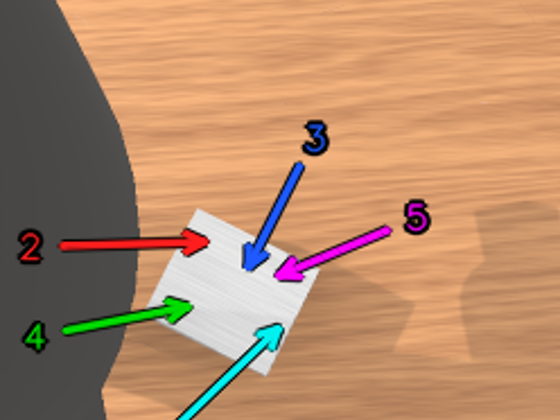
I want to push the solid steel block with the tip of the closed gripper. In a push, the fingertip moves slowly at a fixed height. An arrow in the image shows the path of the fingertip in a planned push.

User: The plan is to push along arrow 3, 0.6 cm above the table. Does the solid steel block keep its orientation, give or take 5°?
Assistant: Yes

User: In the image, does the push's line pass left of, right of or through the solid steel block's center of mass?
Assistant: Through it

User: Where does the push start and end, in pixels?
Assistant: From (299, 166) to (248, 266)
